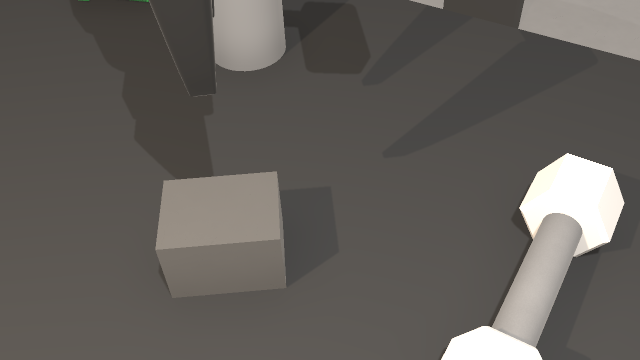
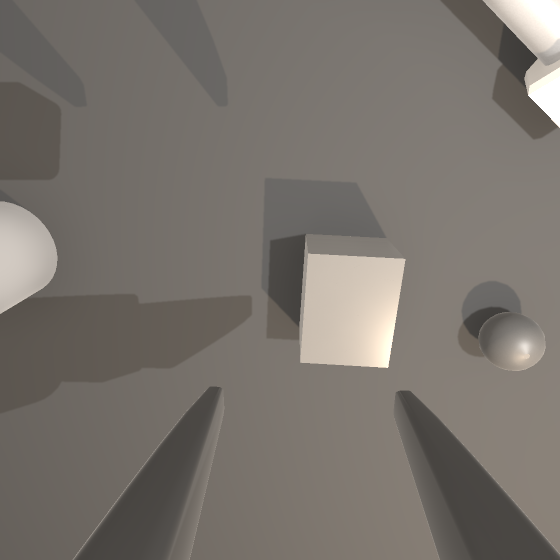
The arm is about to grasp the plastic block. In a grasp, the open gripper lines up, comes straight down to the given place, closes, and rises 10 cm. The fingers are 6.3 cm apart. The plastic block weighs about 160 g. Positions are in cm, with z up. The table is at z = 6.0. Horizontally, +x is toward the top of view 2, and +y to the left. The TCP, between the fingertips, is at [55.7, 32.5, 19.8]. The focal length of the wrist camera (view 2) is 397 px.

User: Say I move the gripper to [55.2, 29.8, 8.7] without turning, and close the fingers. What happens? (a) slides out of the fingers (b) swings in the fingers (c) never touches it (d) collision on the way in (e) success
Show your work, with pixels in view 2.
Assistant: Open fingertips: [295, 299] and [394, 300]
Their height above the table: 2.7 cm
Way in: clear.
The fingers overlap it by 2.1 cm from their tips.
Width at the pads: 5.3 cm
Once gripped, the pads press on it head-on.
Weight: about 160 g
Center of mass: [345, 297], 0.1 cm horizontally from the middle of where it's gripped
The pads can hold that.
Answer: e

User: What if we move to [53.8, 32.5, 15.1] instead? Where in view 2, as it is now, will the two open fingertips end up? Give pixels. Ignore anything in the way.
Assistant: [241, 373] and [368, 375]

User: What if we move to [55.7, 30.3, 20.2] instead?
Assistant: [282, 407] and [459, 411]
